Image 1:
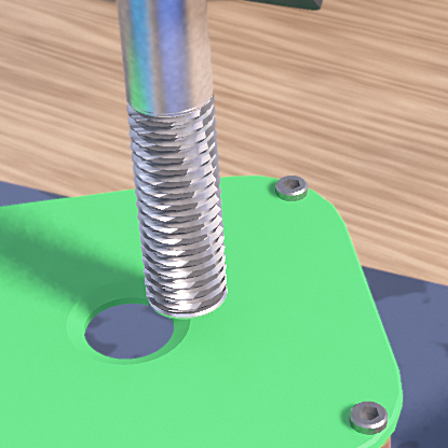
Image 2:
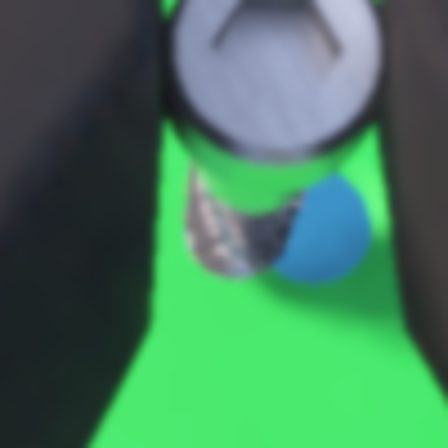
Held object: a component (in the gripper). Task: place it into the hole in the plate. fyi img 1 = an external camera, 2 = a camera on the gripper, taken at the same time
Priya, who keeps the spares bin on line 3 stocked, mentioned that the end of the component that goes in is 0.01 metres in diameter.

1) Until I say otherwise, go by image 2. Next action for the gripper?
Swing the component's back end 3 degrees left and 3 degrees away from the camera, pivoting on its tip. Move the component 7.0 mm right and 2.5 mm away from the camera. Then guide it straight in.
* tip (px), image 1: (187, 296)
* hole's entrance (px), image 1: (128, 321)
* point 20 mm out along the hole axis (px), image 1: (115, 192)
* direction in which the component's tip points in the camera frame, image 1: [0.08, 0.83, 0.54]
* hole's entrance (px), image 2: (313, 220)
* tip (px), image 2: (236, 226)
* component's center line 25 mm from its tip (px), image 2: (251, 160)
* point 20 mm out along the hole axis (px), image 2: (322, 156)
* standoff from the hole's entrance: 4.5 mm
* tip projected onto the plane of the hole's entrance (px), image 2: (236, 239)
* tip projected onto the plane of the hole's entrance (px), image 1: (189, 324)
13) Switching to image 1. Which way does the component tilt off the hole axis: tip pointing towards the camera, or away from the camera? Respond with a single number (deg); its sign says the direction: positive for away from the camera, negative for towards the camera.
-4
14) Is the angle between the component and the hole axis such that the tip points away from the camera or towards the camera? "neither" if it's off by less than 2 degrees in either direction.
towards
